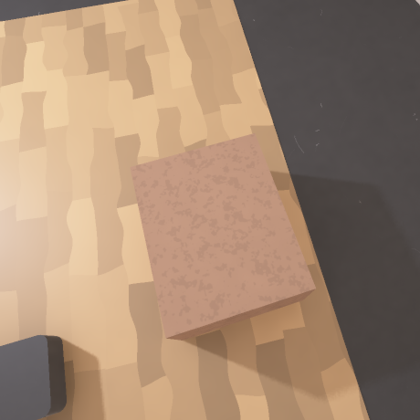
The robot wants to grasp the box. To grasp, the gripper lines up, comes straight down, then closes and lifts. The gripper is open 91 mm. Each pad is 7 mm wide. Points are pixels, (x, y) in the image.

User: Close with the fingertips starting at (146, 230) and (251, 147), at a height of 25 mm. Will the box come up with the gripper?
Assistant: No.
